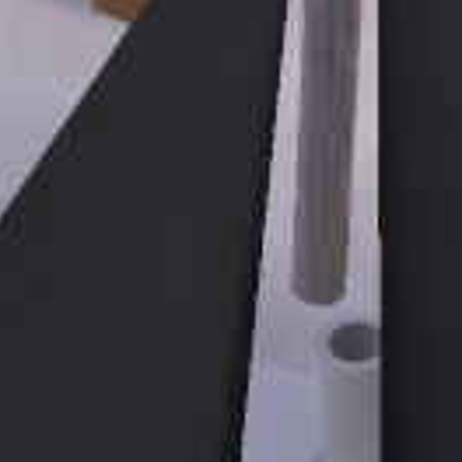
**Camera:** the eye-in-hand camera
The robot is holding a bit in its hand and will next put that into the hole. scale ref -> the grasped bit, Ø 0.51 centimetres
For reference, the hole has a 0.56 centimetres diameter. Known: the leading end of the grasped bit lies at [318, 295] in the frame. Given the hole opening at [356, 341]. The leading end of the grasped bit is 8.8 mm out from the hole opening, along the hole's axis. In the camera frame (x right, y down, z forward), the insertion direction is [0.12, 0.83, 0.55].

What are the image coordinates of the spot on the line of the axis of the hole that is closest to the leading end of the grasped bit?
[350, 272]

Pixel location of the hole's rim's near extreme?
[358, 361]

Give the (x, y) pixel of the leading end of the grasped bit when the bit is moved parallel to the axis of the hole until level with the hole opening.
[325, 364]

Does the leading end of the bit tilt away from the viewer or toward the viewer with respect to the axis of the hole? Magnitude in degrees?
Toward, 11°

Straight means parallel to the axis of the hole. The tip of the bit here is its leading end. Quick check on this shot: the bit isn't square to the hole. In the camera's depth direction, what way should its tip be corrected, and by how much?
Away from the camera, 11°

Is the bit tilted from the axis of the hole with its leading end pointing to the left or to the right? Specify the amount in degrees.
Left, 7°

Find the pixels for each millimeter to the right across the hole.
10.4

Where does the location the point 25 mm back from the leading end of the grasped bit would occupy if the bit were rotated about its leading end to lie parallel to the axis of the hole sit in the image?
[297, 75]

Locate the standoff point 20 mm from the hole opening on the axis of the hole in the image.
[342, 178]

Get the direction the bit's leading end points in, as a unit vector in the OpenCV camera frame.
[-0.01, 0.93, 0.38]

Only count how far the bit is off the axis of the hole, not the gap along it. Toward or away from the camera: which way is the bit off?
Toward the camera

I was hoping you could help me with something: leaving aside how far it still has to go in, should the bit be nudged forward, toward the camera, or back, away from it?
back
